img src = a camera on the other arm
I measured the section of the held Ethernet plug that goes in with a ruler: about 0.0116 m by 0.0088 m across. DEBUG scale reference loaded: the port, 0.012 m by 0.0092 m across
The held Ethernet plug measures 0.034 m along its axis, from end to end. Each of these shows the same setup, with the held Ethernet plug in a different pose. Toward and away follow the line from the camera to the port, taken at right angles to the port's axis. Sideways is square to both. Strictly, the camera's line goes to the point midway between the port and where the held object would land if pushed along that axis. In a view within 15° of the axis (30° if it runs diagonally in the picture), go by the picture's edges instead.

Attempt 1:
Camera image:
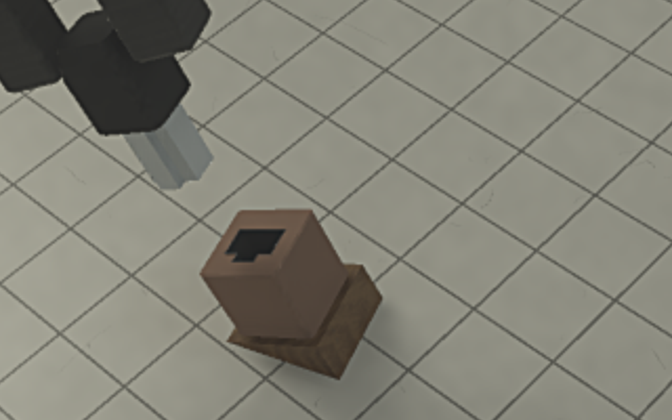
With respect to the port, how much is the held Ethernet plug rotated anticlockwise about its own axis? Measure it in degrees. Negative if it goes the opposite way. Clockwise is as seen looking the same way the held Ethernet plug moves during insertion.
1

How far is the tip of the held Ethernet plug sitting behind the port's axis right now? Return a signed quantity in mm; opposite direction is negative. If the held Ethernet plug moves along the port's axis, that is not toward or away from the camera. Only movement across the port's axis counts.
-1.3

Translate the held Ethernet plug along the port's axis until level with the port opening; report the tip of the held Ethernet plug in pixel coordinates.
(239, 256)

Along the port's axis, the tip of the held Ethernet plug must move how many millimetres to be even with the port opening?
23.6 mm

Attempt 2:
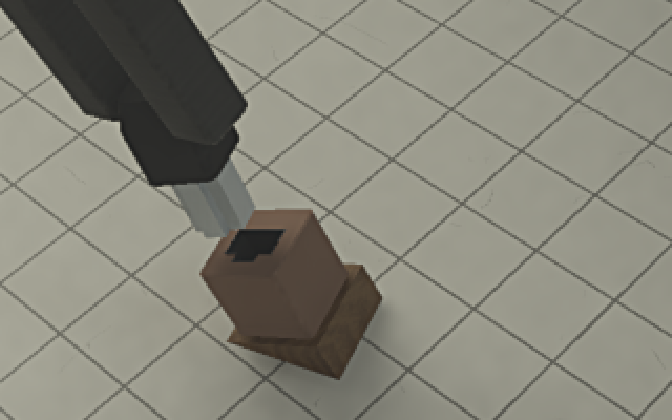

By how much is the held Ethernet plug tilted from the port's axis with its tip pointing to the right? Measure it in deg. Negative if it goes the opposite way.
-4

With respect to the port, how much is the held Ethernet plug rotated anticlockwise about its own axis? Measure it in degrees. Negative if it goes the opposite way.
7

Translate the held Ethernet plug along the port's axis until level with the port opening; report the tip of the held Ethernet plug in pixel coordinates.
(243, 246)

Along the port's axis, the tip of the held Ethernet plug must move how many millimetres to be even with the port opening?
7.6 mm

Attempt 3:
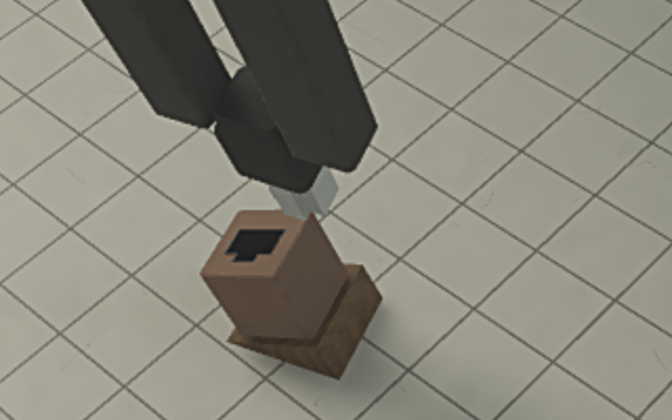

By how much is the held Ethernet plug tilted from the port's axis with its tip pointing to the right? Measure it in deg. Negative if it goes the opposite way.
0

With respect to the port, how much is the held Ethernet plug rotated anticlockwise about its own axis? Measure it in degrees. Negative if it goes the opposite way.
-8

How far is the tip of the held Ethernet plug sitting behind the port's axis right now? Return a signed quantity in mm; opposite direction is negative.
-6.2

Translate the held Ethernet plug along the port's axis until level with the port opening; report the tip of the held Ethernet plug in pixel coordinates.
(322, 220)

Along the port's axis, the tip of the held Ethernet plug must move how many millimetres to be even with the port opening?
7.1 mm

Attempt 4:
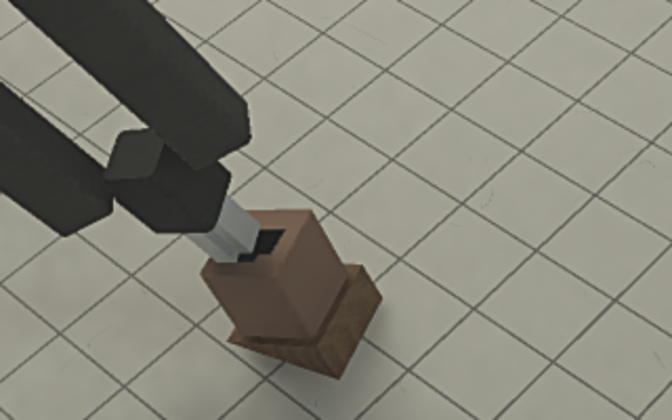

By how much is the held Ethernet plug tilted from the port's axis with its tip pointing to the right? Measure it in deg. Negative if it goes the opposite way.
12

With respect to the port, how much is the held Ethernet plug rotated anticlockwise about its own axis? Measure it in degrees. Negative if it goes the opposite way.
1

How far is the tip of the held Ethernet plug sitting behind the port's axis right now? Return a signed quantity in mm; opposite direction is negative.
2.3

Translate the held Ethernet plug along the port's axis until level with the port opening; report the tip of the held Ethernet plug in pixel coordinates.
(238, 245)

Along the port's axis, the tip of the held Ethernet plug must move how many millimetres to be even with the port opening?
1.6 mm

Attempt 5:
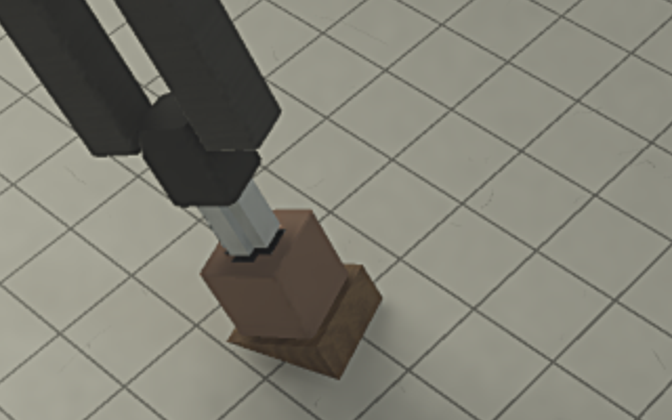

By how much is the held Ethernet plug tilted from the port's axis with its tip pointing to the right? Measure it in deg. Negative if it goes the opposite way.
0

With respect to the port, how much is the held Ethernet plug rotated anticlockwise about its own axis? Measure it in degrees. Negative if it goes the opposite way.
0

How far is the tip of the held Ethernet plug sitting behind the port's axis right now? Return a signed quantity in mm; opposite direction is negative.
0.0

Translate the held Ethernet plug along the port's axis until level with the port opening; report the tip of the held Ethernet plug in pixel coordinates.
(255, 241)

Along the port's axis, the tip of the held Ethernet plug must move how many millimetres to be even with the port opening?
1.3 mm

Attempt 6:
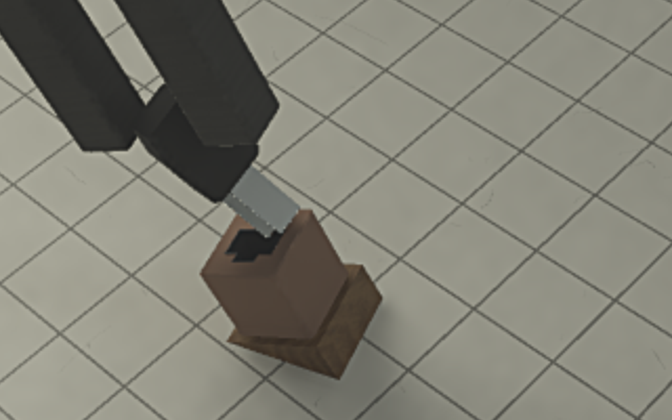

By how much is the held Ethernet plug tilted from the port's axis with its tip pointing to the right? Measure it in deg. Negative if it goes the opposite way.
17

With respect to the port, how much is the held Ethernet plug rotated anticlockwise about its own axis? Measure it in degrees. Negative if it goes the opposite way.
-30

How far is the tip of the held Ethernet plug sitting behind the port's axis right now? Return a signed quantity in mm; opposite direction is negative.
-4.0

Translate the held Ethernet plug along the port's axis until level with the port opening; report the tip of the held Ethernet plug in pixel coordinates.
(291, 231)

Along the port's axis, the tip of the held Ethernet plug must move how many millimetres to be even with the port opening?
5.1 mm

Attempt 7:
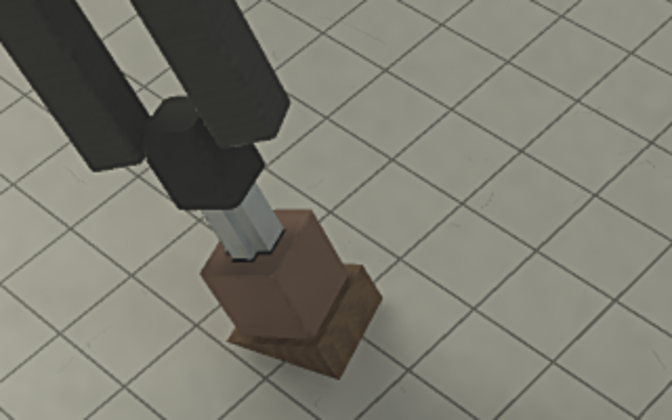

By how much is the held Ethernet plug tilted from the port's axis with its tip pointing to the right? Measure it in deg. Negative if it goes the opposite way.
0

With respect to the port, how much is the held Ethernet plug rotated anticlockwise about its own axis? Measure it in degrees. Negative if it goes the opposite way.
0

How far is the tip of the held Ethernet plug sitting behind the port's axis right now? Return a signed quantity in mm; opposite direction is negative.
0.1

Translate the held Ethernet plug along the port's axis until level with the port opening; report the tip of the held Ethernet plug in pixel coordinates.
(255, 241)

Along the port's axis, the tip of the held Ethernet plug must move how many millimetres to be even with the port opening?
0.2 mm

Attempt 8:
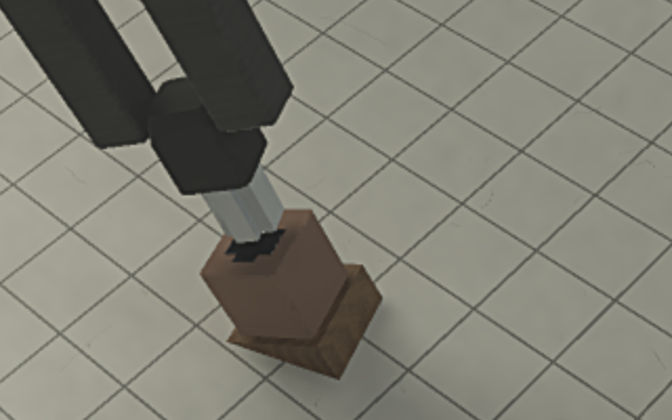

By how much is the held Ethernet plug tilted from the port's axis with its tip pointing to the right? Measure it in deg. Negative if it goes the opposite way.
-2

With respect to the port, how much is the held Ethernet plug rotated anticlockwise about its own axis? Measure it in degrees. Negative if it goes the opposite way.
10

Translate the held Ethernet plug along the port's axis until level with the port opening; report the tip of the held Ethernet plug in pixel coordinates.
(264, 237)

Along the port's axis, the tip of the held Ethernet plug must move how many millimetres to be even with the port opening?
4.0 mm
